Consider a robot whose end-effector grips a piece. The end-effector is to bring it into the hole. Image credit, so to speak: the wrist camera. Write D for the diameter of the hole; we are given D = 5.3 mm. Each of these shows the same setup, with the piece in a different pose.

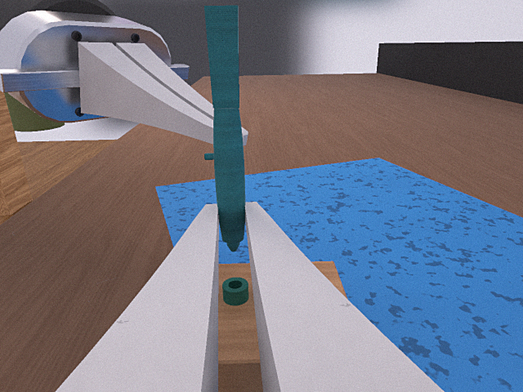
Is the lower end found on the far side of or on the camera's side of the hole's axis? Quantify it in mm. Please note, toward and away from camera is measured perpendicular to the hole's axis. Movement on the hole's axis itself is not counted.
0.0 mm
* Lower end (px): [233, 250]
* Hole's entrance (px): [235, 284]

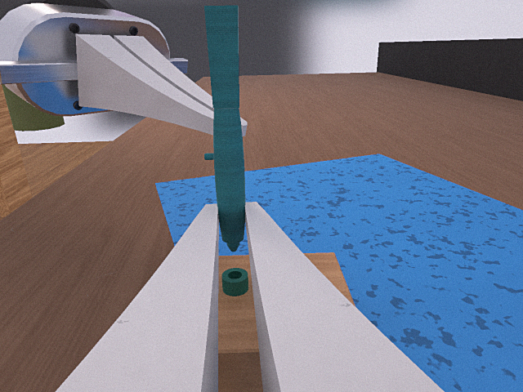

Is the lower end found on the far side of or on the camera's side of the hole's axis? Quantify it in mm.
Far side, 0.2 mm
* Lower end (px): [233, 250]
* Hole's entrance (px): [234, 274]

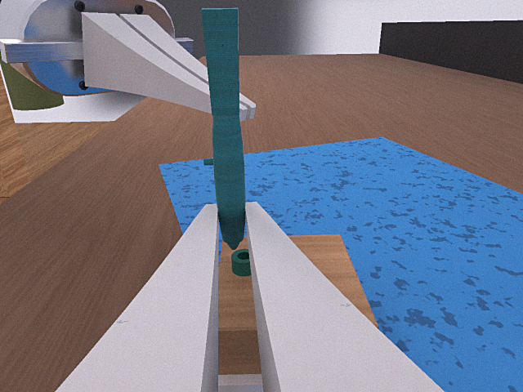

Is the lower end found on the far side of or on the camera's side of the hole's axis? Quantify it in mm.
Camera's side, 2.1 mm
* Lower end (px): [233, 248]
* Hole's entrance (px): [244, 255]

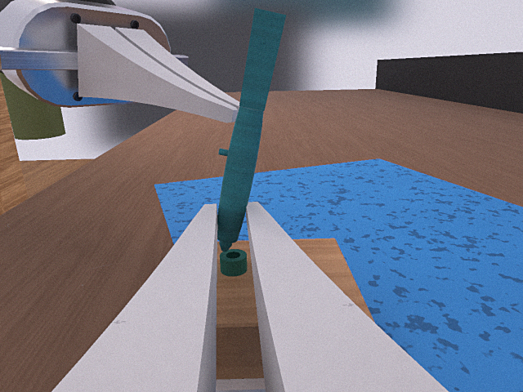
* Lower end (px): [224, 250]
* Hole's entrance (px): [233, 255]

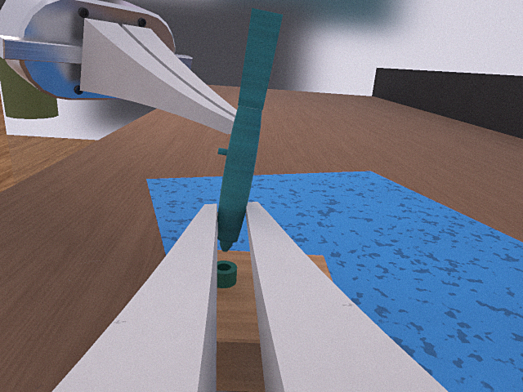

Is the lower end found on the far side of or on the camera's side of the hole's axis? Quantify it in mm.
Camera's side, 1.7 mm
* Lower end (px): [224, 250]
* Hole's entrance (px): [223, 267]

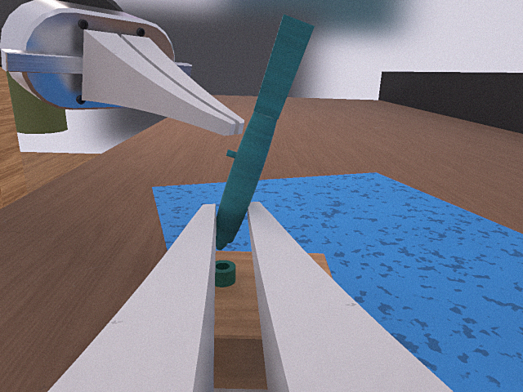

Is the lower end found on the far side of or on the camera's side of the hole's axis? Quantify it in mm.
Camera's side, 1.2 mm
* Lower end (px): [219, 248]
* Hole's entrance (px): [222, 266]

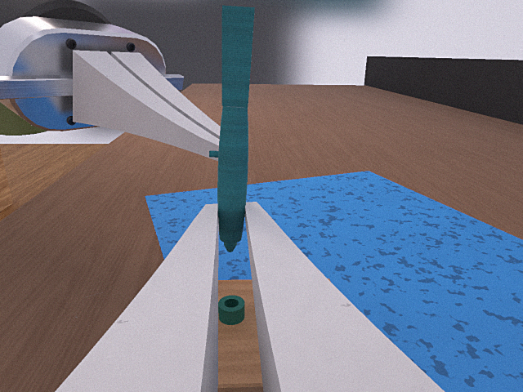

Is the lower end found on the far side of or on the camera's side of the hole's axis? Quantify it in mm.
Far side, 4.1 mm
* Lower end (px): [230, 250]
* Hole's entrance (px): [231, 303]

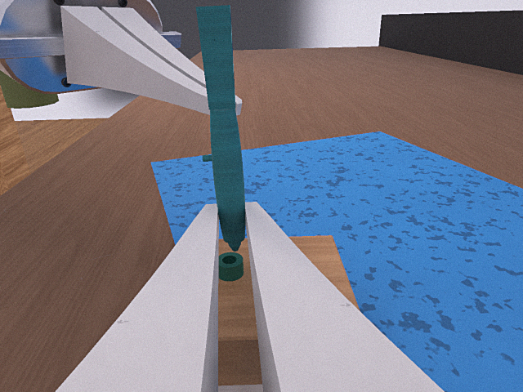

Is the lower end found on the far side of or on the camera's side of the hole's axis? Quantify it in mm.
Far side, 1.8 mm
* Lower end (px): [235, 249]
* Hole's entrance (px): [229, 259]
